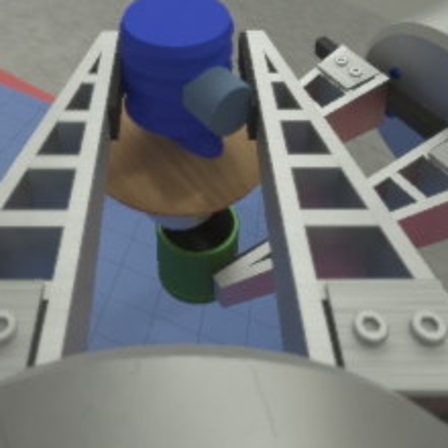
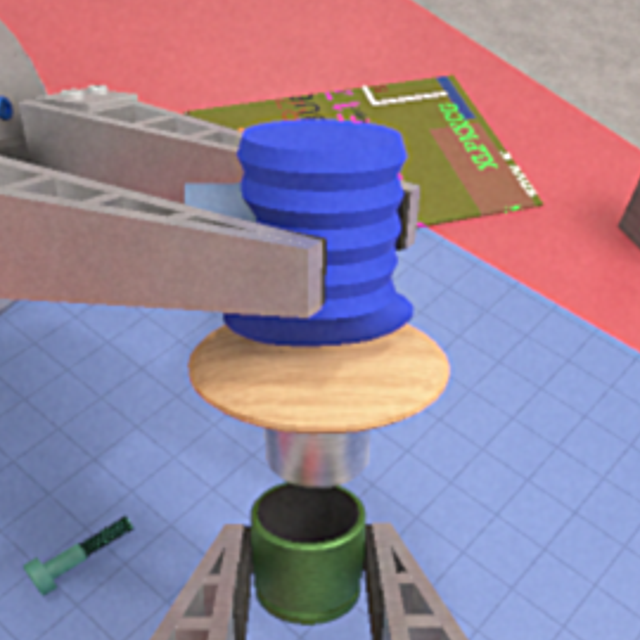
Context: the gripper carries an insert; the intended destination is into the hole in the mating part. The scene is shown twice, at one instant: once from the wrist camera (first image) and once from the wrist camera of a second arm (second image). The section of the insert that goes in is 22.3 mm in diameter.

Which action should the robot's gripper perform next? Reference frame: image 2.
Shift the insert 1.9 mm to the left and 5.3 mm toward the viewer. Then guide it straight in.
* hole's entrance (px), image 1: [197, 220]
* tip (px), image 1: [178, 200]
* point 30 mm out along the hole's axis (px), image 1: [198, 147]
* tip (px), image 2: [317, 459]
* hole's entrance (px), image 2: [308, 510]
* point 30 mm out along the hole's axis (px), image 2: [308, 387]
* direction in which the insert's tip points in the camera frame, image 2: [-0.01, 0.80, 0.61]
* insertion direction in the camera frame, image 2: [-0.01, 0.80, 0.61]
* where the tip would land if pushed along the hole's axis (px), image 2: [316, 496]
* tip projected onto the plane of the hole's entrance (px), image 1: [179, 223]
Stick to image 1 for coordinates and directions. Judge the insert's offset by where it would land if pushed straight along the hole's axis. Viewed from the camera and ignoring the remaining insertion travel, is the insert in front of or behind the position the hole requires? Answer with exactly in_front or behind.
in_front
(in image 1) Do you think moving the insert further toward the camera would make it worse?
Yes
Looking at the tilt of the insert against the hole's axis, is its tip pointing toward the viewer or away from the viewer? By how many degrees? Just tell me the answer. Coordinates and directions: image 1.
0°
